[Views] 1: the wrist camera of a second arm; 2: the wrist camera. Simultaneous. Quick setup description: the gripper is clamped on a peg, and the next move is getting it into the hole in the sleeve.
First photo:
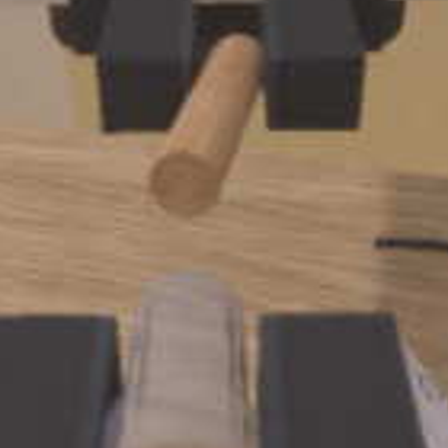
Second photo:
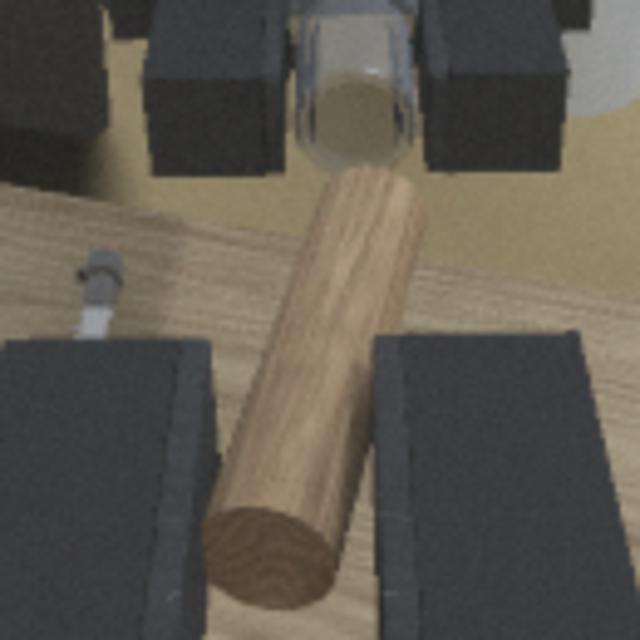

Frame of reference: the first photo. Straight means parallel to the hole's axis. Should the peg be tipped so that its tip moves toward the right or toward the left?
Its tip should move toward the right.

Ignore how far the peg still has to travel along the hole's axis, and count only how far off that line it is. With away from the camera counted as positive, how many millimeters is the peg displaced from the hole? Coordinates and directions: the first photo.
-4 mm

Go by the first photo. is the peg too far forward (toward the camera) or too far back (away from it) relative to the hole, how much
too far forward, 4 mm

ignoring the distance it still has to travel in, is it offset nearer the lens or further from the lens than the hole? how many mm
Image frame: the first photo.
nearer the lens, 4 mm

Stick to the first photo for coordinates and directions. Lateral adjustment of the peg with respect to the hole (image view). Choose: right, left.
Right

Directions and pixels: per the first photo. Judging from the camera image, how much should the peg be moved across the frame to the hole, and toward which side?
1 mm toward the right
